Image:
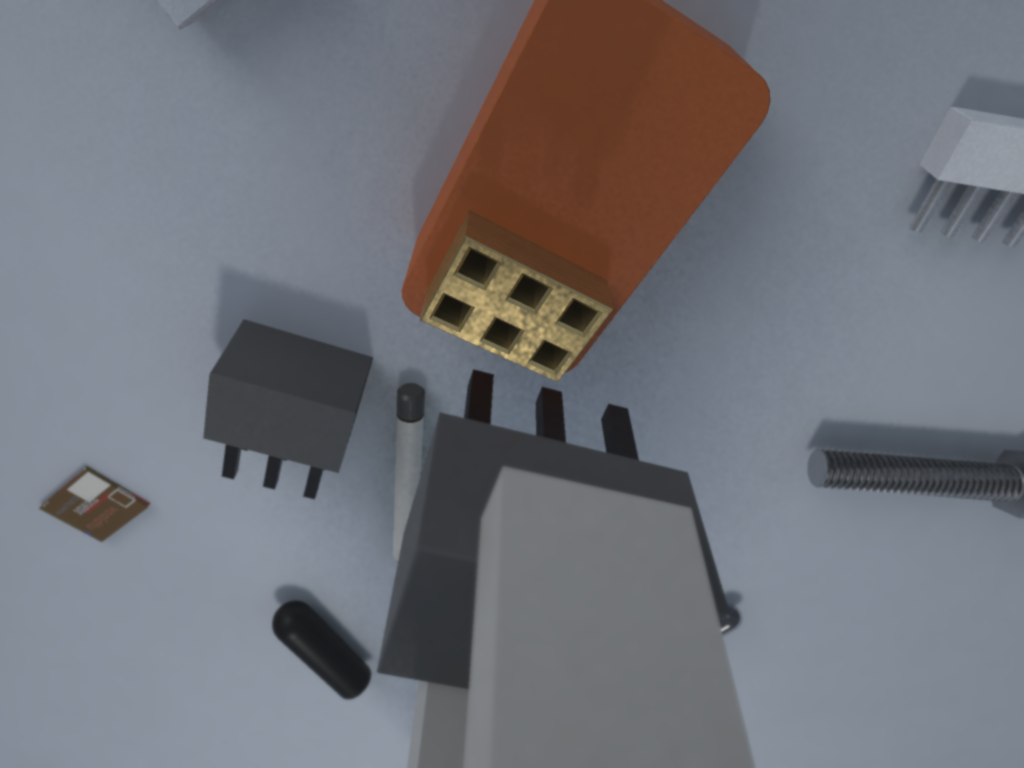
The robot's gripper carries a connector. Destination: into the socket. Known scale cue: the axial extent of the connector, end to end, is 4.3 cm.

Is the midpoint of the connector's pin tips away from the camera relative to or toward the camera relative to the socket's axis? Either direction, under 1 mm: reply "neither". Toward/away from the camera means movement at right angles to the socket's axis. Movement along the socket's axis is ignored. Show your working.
Leading end at (537, 423), socket at (515, 315)
Gap along the axis ≈ 31.9 mm
Pushed straight in, it lands at (536, 323)
Its miss has a component of 7.2 px away from the camera
Scale that way ≈ 3.97 px/mm
Offset = 7.2 / 3.97 = 1.8 mm
So: Away
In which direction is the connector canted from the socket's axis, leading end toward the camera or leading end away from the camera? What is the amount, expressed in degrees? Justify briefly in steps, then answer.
If it were straight, the connector would be seen about 42° from end-on
It's seen about 38° from end-on
Its tail end leans 42 - 38 = 4° toward the camera, so its leading end points away from the camera
So: Away, 4°
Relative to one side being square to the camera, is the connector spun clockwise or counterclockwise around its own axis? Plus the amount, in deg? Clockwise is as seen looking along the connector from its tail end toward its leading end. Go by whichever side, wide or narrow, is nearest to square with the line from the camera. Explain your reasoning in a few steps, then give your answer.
Across its leading end, its midline runs from (461, 404) to (611, 441)
Square to the camera, that would run from (459, 425) to (616, 421)
So it's rolled about 19° clockwise
So: Clockwise, 19°
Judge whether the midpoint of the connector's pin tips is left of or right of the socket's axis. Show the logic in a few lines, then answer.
Leading end at (537, 423), socket at (515, 315)
Gap along the axis ≈ 31.9 mm
Pushed straight in, it lands at (536, 323)
Its miss has a component of 21.5 px right
Scale that way ≈ 4.71 px/mm
Offset = 21.5 / 4.71 = 4.6 mm
So: Right
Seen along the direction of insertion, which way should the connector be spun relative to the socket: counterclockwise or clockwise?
It should be spun clockwise.
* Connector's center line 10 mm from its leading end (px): (538, 461)
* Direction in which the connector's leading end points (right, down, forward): [0.01, -0.57, 0.82]
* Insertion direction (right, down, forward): [0.02, -0.62, 0.78]
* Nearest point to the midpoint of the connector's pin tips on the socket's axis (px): (511, 415)
